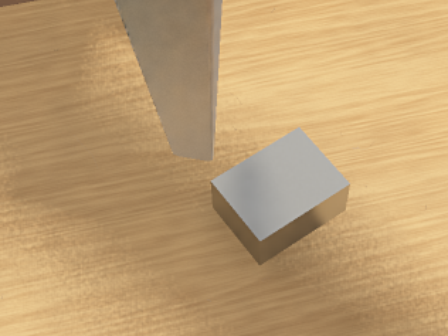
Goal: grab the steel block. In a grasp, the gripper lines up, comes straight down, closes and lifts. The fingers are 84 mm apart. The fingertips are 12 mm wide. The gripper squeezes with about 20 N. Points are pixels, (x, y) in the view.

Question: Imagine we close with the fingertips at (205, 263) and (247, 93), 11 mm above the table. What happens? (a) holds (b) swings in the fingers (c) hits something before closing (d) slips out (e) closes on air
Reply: d
